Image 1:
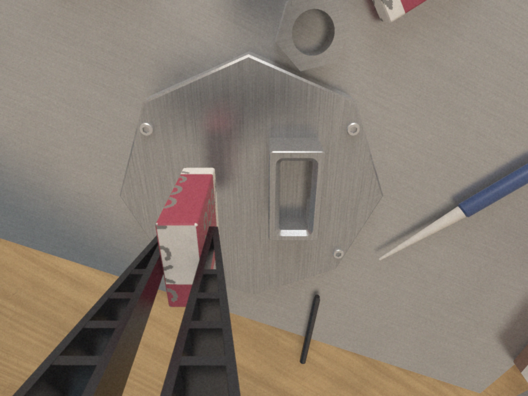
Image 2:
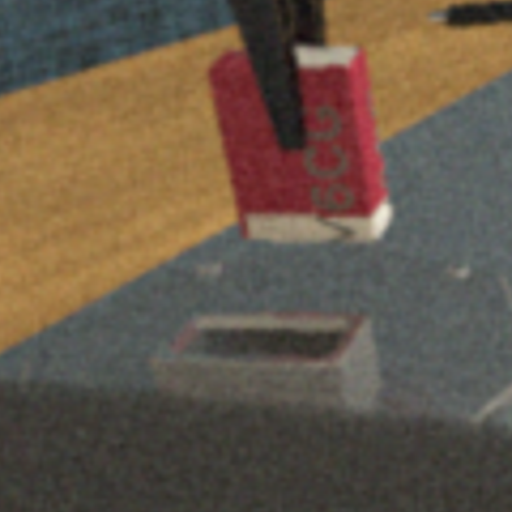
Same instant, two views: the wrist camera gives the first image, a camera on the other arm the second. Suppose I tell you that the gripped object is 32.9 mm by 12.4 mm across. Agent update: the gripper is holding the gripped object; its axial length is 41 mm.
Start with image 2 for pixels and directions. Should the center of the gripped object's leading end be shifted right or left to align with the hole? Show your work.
Leading end at (317, 229), hole at (260, 336)
Gap along the axis ≈ 6.7 mm
Pushed straight in, it lands at (322, 255)
Its miss has a component of 76.3 px right
Scale that way ≈ 4.48 px/mm
Offset = 76.3 / 4.48 = 17.0 mm
Final answer: Left
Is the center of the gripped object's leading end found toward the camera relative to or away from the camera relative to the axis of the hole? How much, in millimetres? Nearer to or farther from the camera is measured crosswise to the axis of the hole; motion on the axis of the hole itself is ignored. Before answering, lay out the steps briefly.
Image 2: leading end at (317, 229), hole at (260, 336)
Image 1: leading end at (202, 204), hole at (295, 199)
Let g be the gap along the axis, d the offset away from image 2's camera, and s the offset to the right in image 2
s ≈ 17.0 mm
In image 2 it looks 21.5 mm out along the axis: 0.89 g + 0.45 d - 0.01 s = 21.5
In image 1 it looks -37.8 mm across the axis (right is positive): -0.97 d - 0.24 s = -37.8
Solving: g = 6.8 mm, d = 34.8 mm
Final answer: Away, 34.8 mm
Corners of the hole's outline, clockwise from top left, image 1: (280, 162), (313, 162), (308, 232), (279, 232)
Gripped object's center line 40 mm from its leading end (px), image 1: (182, 267)
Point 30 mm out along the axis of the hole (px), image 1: (301, 239)
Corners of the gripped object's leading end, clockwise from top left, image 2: (261, 218), (389, 219), (375, 240), (244, 239)
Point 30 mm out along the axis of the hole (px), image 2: (232, 206)
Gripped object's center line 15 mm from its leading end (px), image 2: (306, 168)
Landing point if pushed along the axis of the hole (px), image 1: (204, 196)
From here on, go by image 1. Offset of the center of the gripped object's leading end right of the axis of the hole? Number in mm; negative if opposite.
-38.7
